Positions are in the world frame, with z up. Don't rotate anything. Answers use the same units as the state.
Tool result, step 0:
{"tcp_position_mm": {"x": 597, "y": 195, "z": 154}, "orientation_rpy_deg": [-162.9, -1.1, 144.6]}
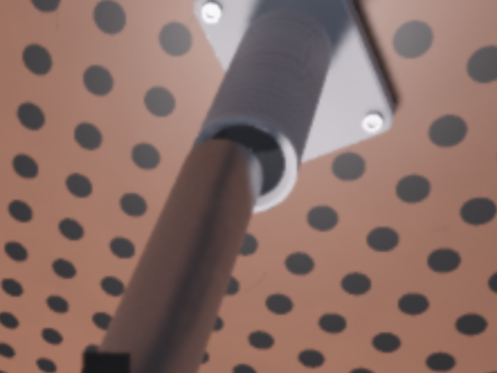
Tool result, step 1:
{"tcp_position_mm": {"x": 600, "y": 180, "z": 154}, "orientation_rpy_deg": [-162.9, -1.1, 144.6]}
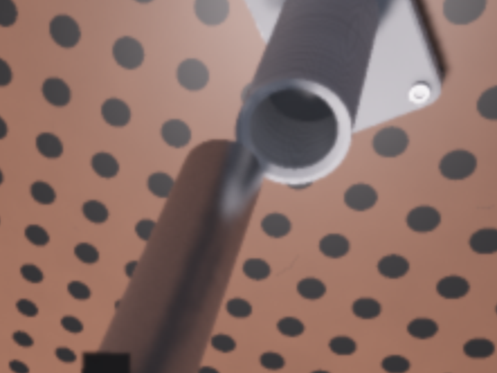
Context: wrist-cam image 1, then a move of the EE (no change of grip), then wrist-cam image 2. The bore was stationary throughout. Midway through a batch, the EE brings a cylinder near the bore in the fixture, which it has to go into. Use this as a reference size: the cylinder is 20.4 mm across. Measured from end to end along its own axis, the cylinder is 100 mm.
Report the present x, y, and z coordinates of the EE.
{"x": 600, "y": 180, "z": 154}
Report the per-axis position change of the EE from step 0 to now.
{"x": 3, "y": -15, "z": 0}
